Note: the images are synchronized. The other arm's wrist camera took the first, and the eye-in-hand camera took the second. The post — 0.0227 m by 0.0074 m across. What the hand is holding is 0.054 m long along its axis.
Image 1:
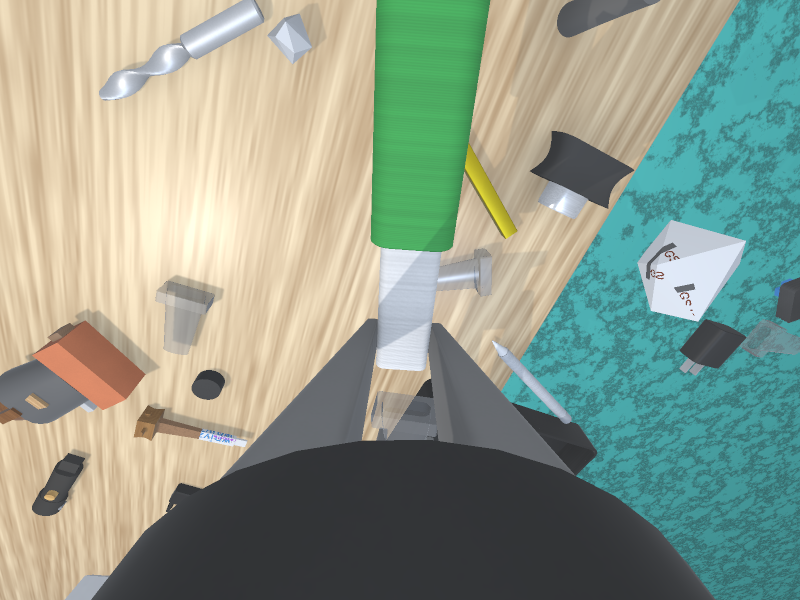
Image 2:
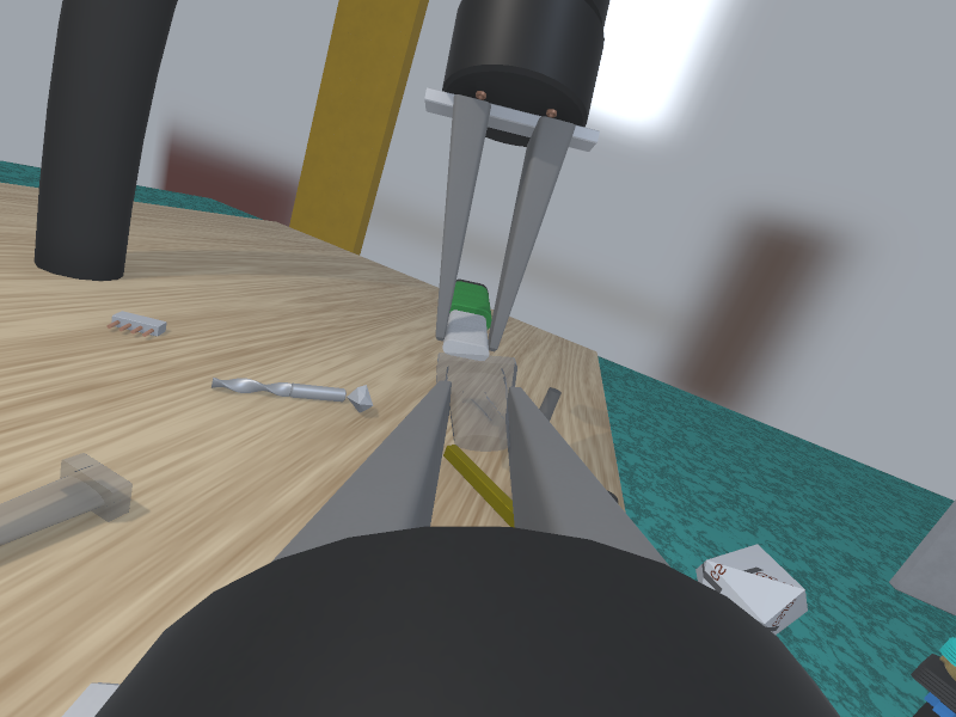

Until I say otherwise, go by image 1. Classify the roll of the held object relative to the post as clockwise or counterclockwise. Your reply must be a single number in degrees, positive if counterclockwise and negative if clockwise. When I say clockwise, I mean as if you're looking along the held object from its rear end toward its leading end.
7
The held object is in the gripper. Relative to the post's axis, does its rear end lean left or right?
right
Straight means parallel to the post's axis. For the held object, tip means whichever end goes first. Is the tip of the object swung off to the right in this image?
No.
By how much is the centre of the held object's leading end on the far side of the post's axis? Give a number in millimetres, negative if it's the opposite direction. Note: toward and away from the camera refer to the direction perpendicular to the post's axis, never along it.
-0.3
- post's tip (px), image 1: [401, 364]
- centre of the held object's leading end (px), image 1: [406, 406]
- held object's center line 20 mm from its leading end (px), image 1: [404, 433]
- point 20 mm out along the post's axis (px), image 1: [398, 395]
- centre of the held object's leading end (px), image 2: [475, 373]
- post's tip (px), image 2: [465, 350]
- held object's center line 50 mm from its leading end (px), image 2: [481, 436]
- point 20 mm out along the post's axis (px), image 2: [465, 366]
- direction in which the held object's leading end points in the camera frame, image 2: [-0.04, -0.37, 0.93]
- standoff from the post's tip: 26.9 mm
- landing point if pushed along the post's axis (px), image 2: [475, 351]
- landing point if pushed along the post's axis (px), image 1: [410, 365]
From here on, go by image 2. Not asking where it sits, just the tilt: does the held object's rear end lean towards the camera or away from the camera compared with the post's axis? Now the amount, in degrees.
away, 1 degree
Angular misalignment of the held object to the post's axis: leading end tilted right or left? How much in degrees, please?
left, 2 degrees
